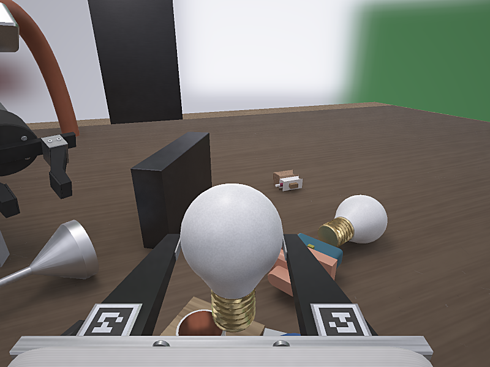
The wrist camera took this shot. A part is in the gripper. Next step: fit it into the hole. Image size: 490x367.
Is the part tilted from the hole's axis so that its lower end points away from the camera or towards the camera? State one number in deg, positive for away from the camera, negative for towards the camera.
0.0

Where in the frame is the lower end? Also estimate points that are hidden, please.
(233, 315)

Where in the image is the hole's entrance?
(200, 328)

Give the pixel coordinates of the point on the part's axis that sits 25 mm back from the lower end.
(233, 282)

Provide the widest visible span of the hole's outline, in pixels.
46

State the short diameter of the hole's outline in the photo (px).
37

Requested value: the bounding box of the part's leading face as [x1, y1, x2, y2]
[214, 299, 253, 332]

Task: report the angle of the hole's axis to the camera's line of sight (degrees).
40.2

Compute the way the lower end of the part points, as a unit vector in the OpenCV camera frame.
[0.00, 0.92, 0.40]

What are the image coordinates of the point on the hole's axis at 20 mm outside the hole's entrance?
(198, 304)

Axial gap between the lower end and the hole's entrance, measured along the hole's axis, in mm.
9.7 mm

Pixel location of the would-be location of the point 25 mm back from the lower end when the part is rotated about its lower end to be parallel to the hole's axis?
(233, 282)

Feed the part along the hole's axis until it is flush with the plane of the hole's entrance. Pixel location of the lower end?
(234, 326)

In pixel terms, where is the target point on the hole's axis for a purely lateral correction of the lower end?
(199, 316)
